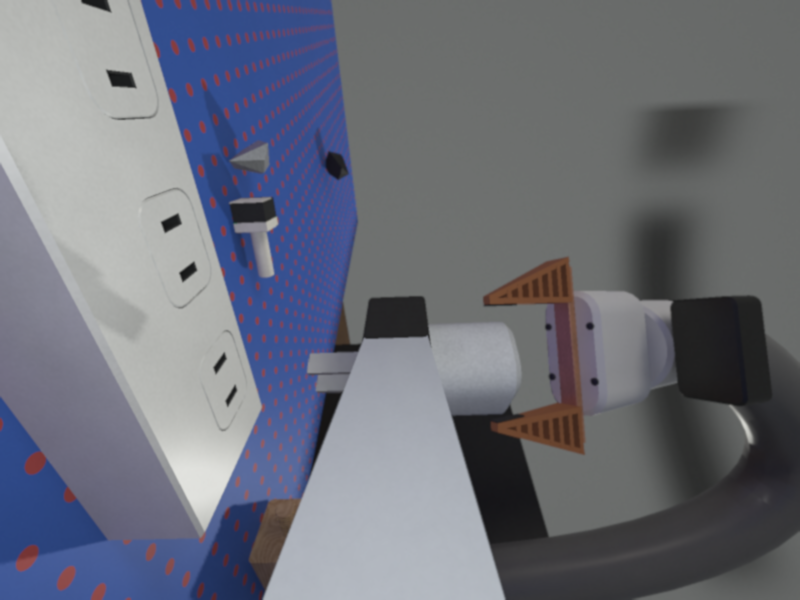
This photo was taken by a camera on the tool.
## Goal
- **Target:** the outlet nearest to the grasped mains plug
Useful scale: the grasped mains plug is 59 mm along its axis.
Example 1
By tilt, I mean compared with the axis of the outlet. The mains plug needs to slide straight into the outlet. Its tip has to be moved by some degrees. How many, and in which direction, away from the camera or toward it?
2 degrees, away from the camera.
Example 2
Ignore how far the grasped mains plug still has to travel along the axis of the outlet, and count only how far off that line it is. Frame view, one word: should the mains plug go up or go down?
down
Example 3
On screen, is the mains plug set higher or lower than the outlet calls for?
higher
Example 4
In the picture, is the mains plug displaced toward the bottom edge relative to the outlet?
No
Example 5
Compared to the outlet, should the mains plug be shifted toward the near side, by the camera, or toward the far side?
Toward the near side, 1.3 mm.
